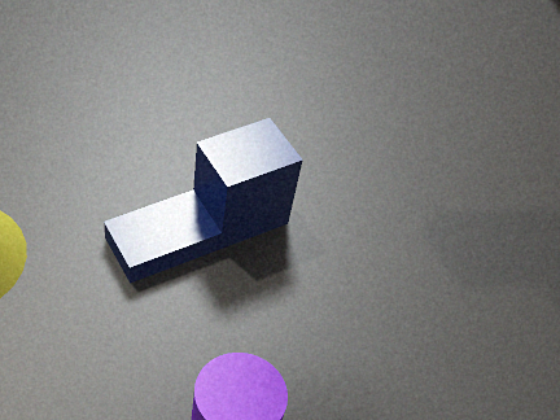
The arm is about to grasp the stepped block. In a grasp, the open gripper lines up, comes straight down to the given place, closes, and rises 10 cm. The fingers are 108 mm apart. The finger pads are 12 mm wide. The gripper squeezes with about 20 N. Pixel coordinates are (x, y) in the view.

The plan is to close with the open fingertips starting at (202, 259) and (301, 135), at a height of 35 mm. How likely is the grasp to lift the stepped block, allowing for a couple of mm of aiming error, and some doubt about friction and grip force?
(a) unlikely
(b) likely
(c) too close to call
c
